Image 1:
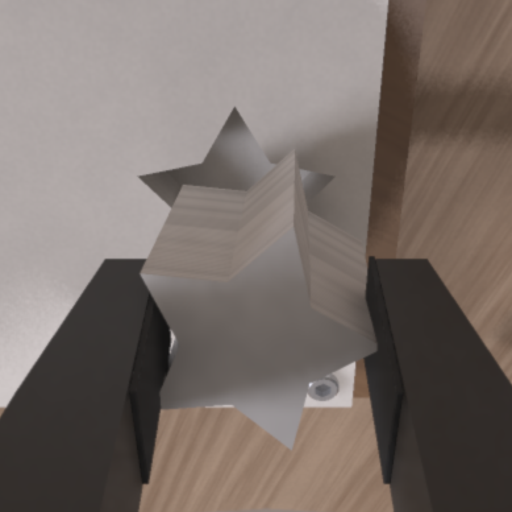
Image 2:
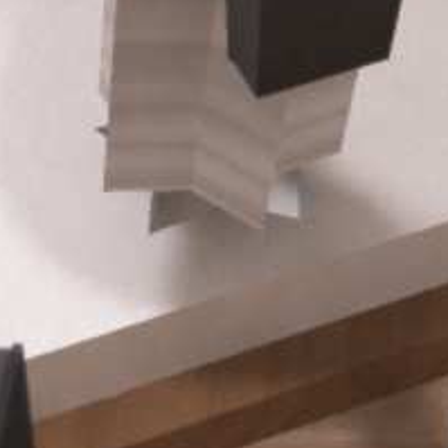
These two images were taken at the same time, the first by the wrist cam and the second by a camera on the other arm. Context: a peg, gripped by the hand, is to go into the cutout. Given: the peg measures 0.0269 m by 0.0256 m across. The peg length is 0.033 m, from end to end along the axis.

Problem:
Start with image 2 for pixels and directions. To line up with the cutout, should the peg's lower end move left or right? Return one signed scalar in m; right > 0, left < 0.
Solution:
0.0016

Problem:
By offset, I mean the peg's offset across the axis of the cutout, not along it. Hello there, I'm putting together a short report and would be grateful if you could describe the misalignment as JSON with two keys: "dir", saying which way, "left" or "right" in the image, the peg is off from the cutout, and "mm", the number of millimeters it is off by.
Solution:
{"dir": "left", "mm": 1.6}

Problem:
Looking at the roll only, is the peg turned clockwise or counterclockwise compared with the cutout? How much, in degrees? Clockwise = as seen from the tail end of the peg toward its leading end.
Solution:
clockwise, 17.3°

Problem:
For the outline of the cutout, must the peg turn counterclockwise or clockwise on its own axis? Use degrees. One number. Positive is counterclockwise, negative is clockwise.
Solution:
17.3

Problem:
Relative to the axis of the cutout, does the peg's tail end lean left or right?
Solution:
right

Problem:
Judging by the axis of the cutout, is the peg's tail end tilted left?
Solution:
no

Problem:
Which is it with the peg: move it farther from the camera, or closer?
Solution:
Move it farther from the camera, 4.9 mm.

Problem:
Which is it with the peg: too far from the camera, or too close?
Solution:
Too close to the camera, 4.9 mm.

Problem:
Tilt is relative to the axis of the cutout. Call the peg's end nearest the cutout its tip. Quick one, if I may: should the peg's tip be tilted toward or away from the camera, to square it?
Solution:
Away

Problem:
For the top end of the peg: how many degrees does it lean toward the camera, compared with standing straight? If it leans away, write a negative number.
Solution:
-5.7°
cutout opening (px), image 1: (237, 205)
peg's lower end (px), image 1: (264, 240)
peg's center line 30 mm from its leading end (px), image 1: (253, 333)
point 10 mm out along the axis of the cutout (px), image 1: (235, 239)
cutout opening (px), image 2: (224, 148)
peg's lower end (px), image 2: (209, 146)
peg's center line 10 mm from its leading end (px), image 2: (220, 64)
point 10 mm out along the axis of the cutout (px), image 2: (221, 75)
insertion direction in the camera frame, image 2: [0.03, 0.56, 0.83]
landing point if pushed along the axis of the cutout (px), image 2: (211, 180)
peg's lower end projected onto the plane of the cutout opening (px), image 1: (264, 224)

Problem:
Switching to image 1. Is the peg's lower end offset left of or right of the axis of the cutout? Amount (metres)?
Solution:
right, 0.0042 m
